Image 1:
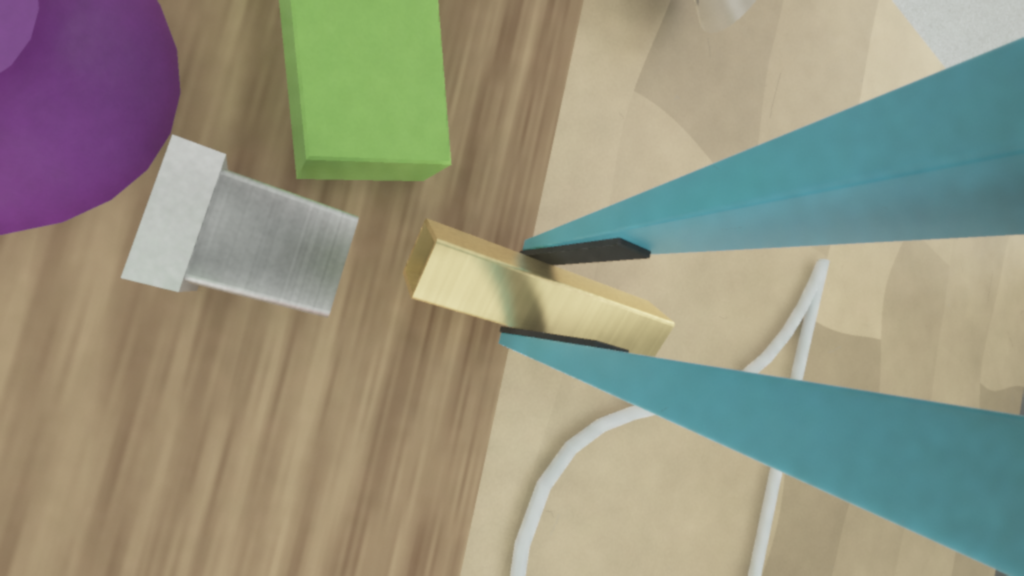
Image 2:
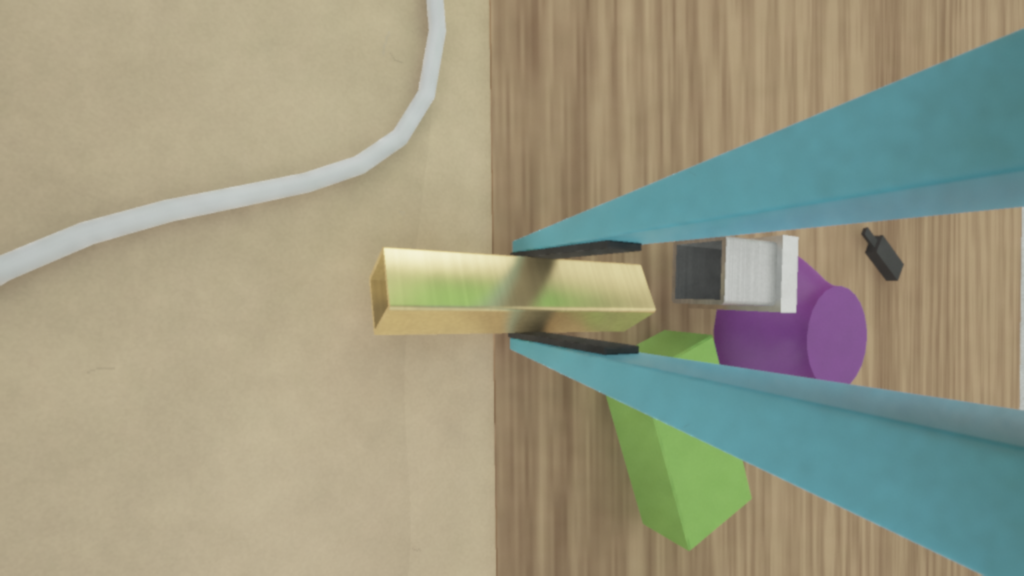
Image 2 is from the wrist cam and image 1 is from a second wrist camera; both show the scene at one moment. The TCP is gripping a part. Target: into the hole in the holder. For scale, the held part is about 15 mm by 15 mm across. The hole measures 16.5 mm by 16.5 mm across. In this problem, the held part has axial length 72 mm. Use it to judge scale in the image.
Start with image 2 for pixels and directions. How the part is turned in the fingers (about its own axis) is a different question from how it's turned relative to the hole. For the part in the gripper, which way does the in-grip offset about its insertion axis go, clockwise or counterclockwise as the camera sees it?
counterclockwise
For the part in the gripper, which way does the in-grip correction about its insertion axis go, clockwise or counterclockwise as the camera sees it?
clockwise
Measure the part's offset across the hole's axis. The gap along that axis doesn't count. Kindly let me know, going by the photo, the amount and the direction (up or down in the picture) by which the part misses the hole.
Down, 9 mm
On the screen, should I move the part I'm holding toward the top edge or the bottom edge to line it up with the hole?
top
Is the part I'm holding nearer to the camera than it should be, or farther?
It's farther than it should be.
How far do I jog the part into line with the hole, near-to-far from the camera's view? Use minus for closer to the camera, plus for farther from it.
-8 mm
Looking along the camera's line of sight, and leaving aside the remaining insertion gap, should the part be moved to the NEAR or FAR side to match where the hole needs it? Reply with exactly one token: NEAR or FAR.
NEAR
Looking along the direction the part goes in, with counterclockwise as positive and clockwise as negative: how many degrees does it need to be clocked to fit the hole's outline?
-26.9°
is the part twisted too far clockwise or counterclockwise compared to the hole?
counterclockwise
